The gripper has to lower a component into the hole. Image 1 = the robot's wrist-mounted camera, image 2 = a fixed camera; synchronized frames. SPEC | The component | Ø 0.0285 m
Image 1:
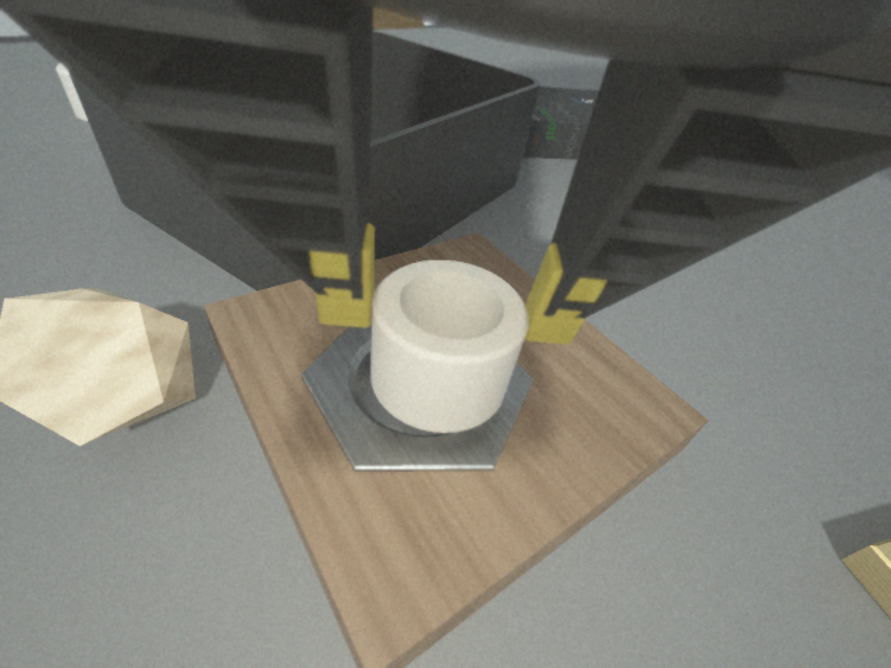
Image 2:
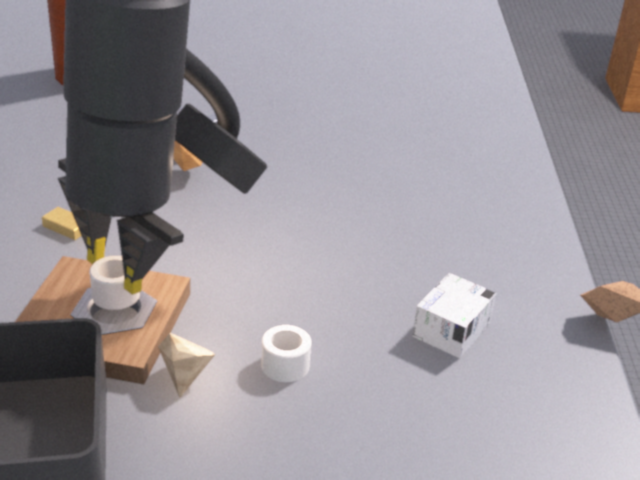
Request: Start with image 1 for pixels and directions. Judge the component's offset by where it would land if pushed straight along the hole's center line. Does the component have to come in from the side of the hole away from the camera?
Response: No
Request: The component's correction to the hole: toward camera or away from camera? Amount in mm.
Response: Away from camera, 3.7 mm.
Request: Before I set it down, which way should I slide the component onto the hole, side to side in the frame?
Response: Left
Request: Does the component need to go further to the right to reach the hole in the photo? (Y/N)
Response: N
